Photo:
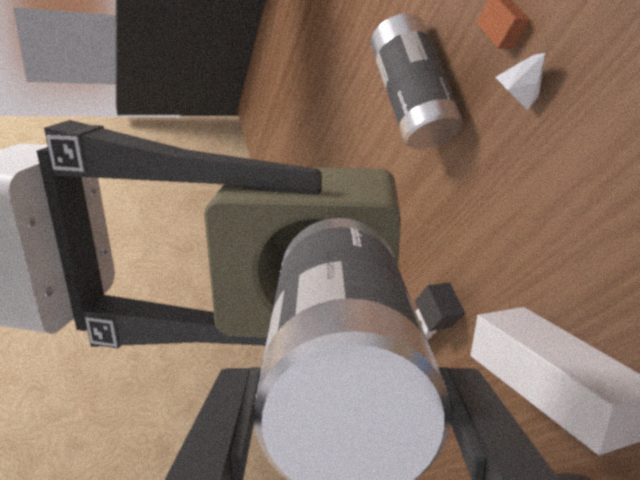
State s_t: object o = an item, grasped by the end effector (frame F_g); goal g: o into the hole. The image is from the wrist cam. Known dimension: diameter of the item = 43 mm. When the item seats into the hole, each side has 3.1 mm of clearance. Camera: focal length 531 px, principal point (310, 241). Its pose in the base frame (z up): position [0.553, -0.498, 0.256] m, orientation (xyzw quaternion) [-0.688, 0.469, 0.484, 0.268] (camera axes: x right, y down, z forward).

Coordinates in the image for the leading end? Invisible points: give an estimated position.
(338, 271)

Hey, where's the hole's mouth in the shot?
(315, 276)

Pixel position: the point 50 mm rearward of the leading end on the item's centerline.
(344, 332)

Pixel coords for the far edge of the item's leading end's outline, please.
(331, 317)

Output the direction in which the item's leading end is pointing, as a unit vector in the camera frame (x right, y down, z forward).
[0.02, -0.30, 0.95]

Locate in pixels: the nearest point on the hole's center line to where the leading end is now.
(313, 291)

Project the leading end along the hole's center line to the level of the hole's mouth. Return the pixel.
(339, 257)

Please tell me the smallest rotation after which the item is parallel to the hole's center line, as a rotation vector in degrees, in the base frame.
[-4, -3, -6]

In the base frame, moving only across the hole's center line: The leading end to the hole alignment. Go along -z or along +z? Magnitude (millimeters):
+z, 7.7 mm

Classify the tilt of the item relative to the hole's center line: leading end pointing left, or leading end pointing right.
Left

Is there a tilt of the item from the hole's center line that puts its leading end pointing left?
Yes

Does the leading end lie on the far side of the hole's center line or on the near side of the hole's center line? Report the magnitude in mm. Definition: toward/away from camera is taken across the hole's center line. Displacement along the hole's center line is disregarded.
Near side, 10.2 mm

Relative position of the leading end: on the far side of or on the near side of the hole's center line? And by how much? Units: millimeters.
Near side, 10.2 mm

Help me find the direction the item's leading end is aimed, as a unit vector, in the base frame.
[-0.12, 0.90, -0.41]

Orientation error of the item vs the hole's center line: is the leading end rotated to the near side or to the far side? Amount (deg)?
Far side, 7°

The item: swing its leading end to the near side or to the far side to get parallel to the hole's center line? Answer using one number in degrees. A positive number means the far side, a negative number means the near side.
-7

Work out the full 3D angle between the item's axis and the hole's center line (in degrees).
8°
